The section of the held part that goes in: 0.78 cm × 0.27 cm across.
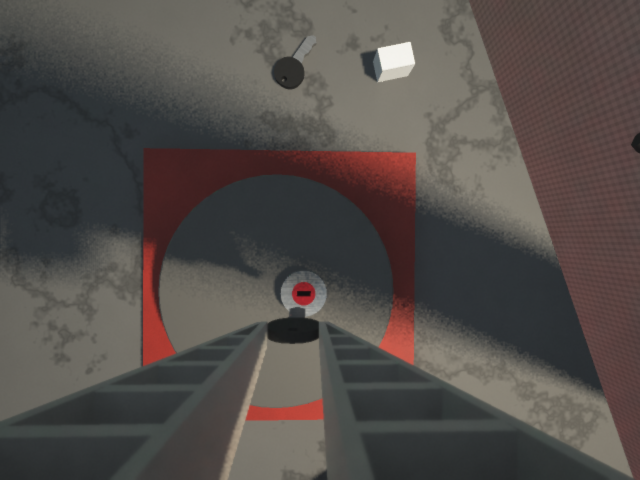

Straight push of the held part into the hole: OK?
Not yet. Move the held part 2 mm right and 2 mm up in the image. Then slide it straight in.
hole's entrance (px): [303, 293]
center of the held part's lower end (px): [297, 310]
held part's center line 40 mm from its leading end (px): [292, 337]
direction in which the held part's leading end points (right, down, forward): [-0.03, -0.01, 1.00]
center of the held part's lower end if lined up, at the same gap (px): [302, 305]
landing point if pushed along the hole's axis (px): [299, 297]
